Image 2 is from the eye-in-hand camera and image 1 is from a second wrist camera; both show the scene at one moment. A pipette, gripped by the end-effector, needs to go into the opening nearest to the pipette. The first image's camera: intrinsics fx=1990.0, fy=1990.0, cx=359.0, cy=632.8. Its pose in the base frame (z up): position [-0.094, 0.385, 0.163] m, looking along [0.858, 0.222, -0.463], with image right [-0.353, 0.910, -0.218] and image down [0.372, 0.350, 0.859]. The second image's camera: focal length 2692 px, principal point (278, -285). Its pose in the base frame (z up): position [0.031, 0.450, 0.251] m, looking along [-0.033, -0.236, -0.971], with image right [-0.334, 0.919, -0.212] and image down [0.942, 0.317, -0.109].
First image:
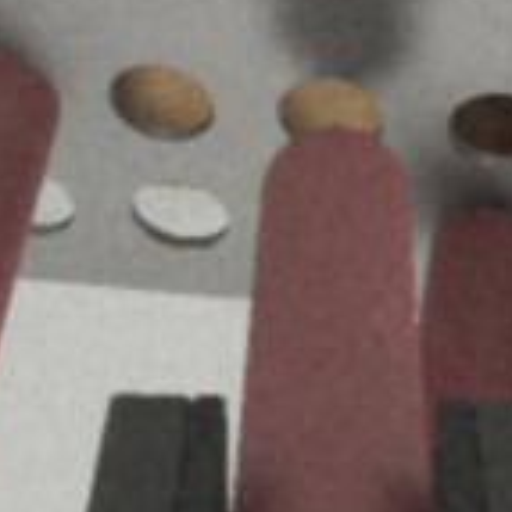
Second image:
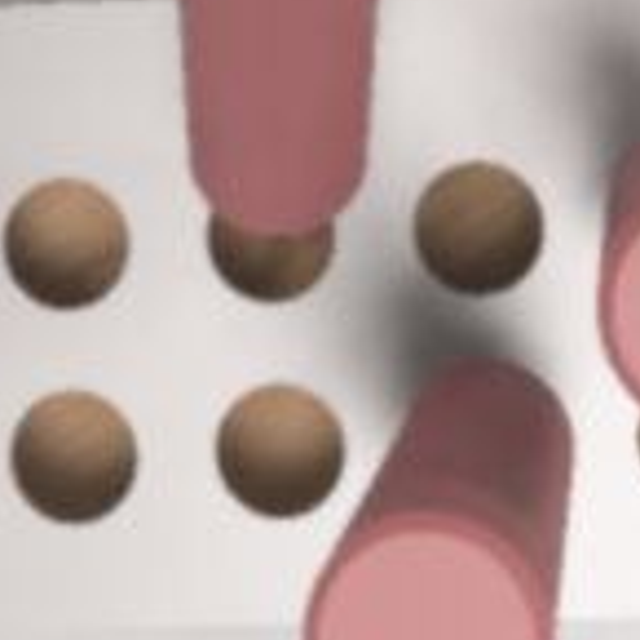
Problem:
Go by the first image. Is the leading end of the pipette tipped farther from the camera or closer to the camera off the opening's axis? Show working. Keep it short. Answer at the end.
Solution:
If it were straight, the pipette would be seen about 48° from end-on
It's seen about 21° from end-on
Its tail end leans 48 - 21 = 27° closer to the camera, so its leading end points farther from the camera
=> farther
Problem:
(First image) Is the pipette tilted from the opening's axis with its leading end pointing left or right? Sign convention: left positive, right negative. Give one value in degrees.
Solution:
3
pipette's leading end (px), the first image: (336, 131)
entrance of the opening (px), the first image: (330, 118)
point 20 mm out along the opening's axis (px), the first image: (302, 268)
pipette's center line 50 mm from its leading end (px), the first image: (332, 350)
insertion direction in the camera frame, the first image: [0.13, -0.87, 0.47]
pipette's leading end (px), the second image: (278, 236)
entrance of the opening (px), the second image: (270, 236)
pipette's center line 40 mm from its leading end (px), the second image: (278, 21)
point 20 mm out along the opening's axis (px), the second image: (237, 255)
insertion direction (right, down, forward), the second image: [0.13, 0.11, 0.99]
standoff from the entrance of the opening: 1.9 mm
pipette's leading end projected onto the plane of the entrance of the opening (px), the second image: (280, 234)
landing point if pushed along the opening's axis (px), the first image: (338, 118)
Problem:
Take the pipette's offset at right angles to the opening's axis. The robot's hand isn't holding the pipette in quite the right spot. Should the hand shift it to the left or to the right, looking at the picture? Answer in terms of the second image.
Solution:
It should shift it to the left.
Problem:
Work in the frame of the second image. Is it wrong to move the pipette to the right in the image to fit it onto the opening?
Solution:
Yes
